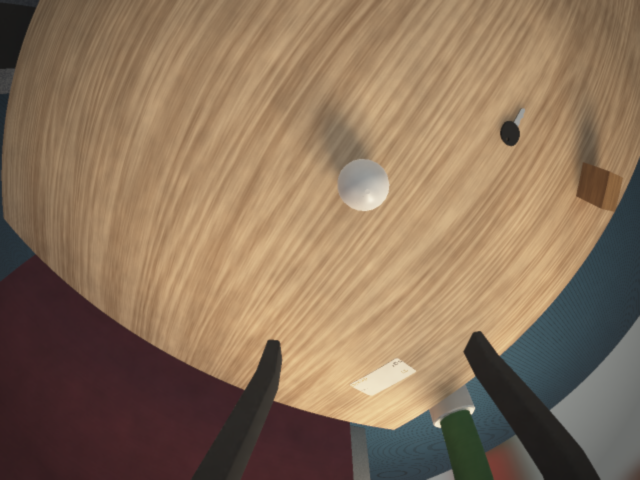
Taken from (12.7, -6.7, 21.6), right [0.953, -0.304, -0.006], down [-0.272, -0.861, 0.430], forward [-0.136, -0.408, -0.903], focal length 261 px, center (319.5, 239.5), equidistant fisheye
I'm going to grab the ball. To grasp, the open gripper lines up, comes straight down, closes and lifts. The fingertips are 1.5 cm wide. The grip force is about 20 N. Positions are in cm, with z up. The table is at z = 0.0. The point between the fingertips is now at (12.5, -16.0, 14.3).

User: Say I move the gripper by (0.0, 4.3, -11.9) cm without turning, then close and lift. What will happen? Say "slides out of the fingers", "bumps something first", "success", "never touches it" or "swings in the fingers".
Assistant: success
